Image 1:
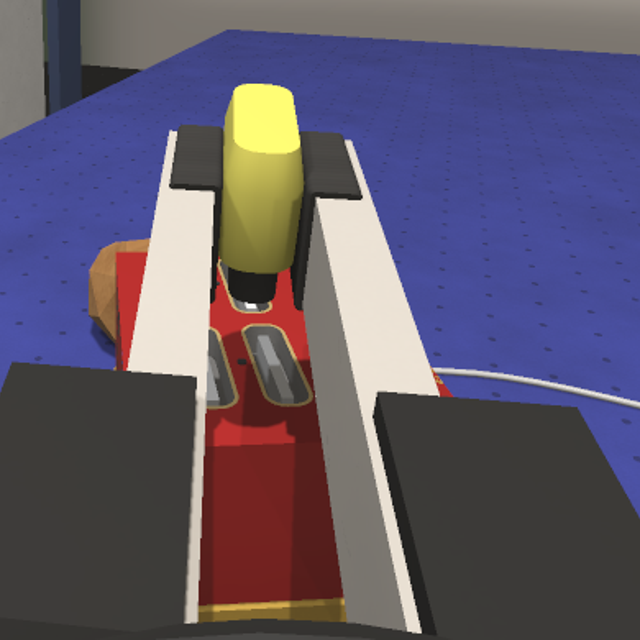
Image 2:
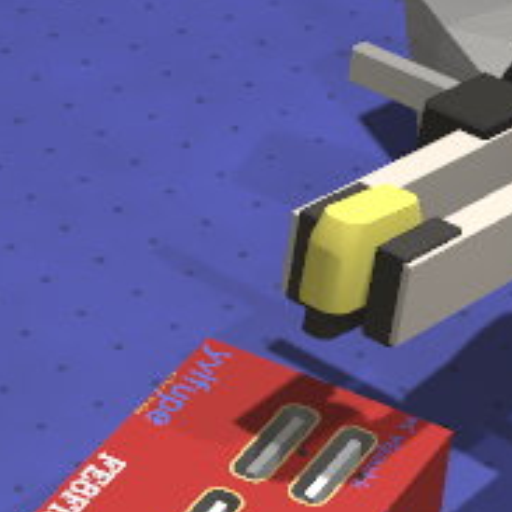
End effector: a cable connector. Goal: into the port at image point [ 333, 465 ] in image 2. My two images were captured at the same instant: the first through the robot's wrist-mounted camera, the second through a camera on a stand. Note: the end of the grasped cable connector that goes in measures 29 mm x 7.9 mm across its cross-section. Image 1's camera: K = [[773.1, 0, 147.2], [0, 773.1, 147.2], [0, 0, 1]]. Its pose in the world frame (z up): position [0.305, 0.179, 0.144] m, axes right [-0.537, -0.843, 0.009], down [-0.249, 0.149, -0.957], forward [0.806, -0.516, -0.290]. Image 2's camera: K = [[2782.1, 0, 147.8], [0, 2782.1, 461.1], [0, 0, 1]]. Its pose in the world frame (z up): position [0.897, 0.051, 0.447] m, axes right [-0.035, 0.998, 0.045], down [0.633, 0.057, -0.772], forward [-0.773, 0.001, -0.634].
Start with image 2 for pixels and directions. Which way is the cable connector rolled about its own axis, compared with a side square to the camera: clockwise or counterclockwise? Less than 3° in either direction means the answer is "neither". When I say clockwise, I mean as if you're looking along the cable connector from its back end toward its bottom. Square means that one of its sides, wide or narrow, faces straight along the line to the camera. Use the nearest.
clockwise

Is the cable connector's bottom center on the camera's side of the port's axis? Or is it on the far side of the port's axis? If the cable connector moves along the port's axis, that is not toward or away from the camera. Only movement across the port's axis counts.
far side

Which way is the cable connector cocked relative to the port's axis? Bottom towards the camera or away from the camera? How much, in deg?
10.6° towards

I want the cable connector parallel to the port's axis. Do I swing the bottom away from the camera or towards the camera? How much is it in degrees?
10.6° away

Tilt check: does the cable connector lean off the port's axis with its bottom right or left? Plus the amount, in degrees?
4.5° left

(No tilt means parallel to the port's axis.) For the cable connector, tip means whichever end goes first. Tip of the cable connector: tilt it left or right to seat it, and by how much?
Right by 4.5°

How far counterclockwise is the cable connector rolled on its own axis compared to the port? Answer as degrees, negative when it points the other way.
-9.3

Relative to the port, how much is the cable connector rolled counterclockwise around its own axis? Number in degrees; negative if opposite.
-9.3
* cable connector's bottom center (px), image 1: (250,252)
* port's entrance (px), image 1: (205,363)
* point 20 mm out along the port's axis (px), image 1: (208,276)
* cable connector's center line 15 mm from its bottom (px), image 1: (257,181)
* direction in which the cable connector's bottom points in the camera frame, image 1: [-0.02, 0.88, 0.47]
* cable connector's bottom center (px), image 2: (348,318)
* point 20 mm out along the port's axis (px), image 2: (341,394)
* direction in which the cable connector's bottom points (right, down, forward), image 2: [-0.14, 0.86, 0.49]
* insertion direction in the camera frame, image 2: [-0.04, 0.77, 0.63]
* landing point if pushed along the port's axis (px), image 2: (336,427)
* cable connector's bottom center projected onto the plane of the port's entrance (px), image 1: (242,398)

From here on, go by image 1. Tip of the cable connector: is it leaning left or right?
Left.

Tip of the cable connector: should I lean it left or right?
Right.
